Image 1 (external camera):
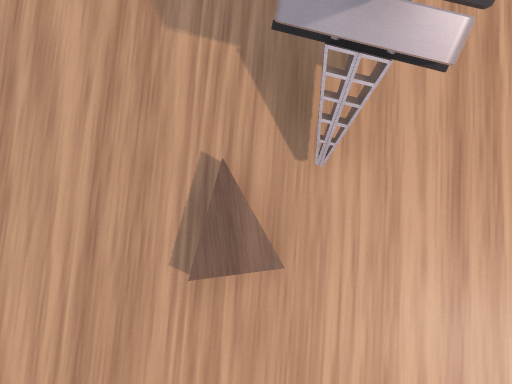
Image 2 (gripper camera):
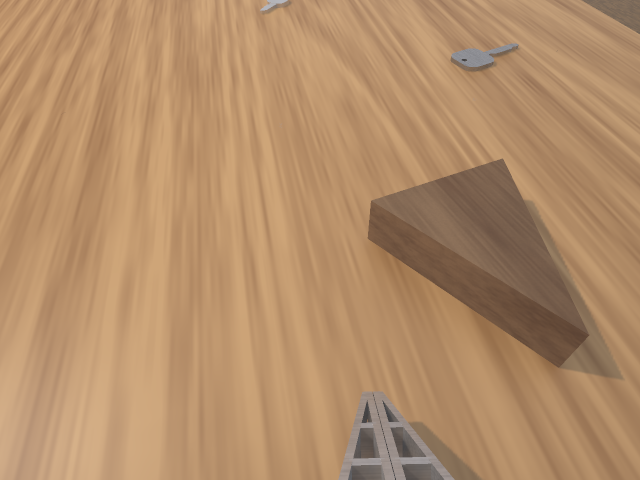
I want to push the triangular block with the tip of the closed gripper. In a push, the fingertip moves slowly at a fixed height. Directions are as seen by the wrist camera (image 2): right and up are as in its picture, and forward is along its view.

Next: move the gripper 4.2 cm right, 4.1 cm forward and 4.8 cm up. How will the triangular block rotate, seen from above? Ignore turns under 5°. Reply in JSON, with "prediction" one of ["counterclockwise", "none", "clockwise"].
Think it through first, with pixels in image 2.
The push goes from (372, 399) to (462, 244).
In image 2, it goes mostly up.
The center of mass is at (471, 239). Projected to the push's height, it's at (473, 234).
The push's line passes through the center of mass.
Pushing up, through the center of mass, slides it with almost no turn.
Answer: {"prediction": "none"}

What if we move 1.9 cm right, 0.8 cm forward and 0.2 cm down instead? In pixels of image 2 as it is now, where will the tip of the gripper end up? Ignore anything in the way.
(426, 396)
